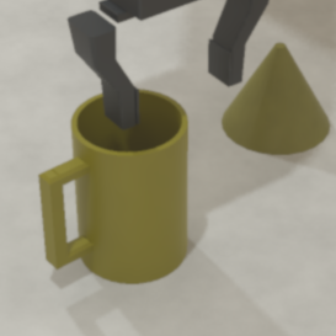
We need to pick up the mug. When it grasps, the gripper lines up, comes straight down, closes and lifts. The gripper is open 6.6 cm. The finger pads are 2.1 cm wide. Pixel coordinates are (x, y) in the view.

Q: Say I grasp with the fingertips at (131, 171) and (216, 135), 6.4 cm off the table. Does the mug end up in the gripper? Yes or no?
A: Yes
